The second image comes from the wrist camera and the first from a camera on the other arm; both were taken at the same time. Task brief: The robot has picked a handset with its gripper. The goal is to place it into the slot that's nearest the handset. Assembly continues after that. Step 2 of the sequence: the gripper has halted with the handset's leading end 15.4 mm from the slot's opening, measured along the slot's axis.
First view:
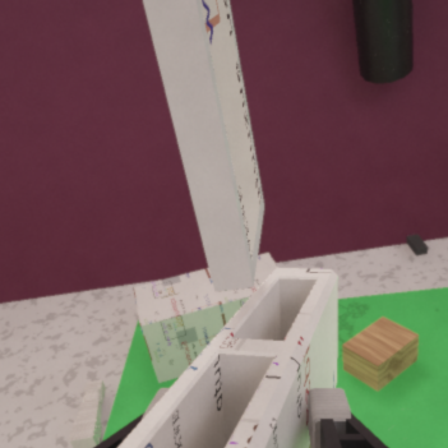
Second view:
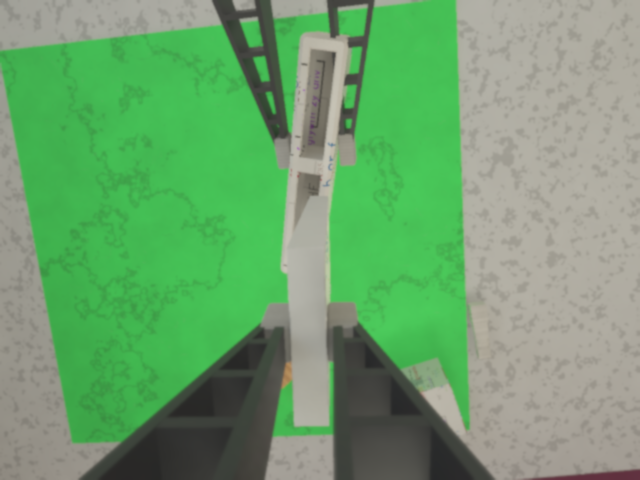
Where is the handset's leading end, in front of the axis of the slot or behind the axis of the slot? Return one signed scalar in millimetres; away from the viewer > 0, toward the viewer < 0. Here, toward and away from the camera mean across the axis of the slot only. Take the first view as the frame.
8
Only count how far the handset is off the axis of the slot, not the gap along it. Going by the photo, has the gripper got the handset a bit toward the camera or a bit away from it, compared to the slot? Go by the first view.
A bit away from the camera, 8 mm.
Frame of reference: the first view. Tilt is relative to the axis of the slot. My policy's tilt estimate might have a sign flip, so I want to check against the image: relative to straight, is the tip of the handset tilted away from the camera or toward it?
The tip is tilted away from the camera.
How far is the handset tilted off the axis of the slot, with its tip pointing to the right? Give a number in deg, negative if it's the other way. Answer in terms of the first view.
7
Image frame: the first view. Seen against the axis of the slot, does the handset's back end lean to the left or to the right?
left
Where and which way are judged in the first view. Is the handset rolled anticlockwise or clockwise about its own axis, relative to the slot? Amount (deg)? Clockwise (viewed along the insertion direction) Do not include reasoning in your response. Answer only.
9 degrees anticlockwise
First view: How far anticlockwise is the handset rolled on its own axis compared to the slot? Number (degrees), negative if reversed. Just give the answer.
9
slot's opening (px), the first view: (280, 302)
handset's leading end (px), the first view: (243, 243)
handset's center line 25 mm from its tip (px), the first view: (225, 157)
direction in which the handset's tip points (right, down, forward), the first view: [0.15, 0.83, 0.54]
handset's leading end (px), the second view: (320, 242)
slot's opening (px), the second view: (304, 218)
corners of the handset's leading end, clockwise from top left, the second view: (310, 196), (328, 195), (330, 286), (313, 286)
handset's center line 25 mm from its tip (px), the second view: (319, 253)
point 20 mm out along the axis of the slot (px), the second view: (299, 233)
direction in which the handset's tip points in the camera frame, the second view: [0.03, -0.21, 0.98]
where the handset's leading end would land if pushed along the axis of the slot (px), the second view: (323, 230)
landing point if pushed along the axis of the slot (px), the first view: (245, 295)
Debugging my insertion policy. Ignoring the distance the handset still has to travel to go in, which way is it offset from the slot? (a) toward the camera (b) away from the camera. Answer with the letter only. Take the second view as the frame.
b
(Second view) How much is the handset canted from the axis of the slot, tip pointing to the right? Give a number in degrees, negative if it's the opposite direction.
-1
